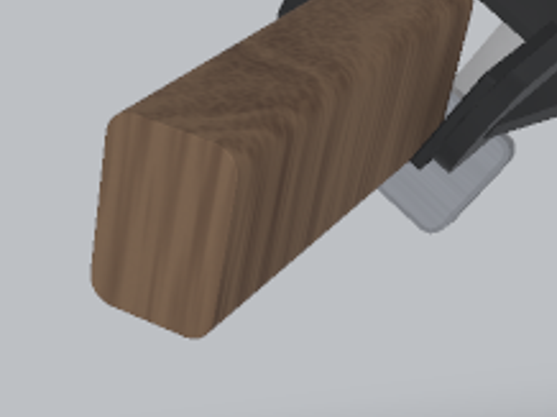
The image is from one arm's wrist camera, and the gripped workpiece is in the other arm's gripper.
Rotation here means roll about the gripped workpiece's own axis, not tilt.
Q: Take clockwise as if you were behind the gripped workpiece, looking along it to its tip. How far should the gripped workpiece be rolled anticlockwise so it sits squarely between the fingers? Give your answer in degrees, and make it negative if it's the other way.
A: 25
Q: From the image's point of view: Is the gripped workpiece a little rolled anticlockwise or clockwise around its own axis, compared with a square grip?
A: anticlockwise
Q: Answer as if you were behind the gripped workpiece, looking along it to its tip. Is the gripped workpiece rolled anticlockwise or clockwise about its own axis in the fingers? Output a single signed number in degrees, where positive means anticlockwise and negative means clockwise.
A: -25
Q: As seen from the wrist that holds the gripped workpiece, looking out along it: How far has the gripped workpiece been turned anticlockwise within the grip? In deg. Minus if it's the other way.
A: -25
